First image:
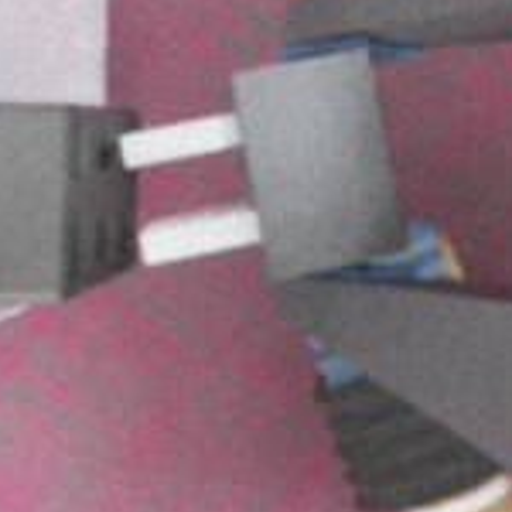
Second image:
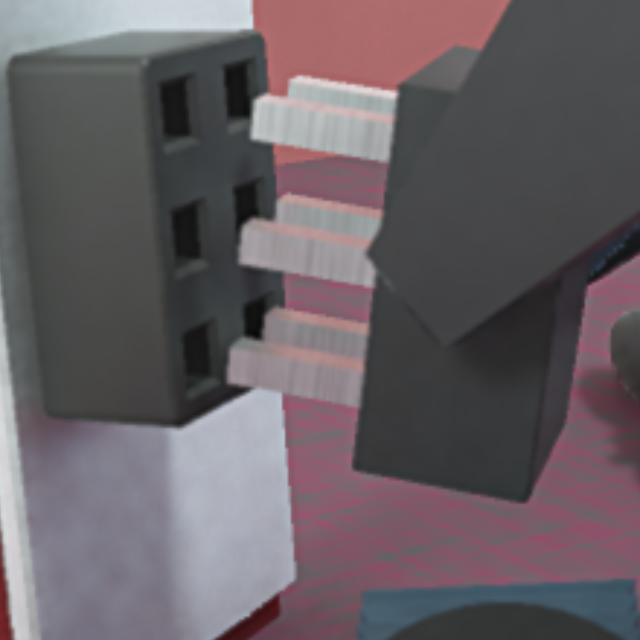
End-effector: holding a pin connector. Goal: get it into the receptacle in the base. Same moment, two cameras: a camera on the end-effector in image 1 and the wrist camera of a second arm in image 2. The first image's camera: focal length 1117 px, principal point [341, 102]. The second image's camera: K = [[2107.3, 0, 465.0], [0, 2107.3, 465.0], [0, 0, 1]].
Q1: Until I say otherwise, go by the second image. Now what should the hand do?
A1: Swing the pin connector's back end 8° toward the top of the picture and 14° to the near side, pivoting on its leading end. Then slide it straight in.

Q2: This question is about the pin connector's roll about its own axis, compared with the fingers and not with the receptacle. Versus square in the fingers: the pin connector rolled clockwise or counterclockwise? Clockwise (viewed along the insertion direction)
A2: Counterclockwise
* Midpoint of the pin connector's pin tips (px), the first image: [140, 196]
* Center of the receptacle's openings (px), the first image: [105, 195]
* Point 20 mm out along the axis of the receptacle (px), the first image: [254, 198]
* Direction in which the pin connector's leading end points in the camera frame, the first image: [-0.97, 0.19, -0.13]
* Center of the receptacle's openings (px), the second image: [222, 225]
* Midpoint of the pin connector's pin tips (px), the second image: [263, 227]
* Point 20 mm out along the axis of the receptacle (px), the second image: [406, 232]
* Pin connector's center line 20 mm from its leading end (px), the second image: [462, 262]
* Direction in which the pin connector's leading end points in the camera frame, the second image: [-0.97, -0.19, 0.13]
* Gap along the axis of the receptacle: 4.6 mm
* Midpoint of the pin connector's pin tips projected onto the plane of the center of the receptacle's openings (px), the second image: [222, 225]
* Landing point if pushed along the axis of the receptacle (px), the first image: [105, 195]
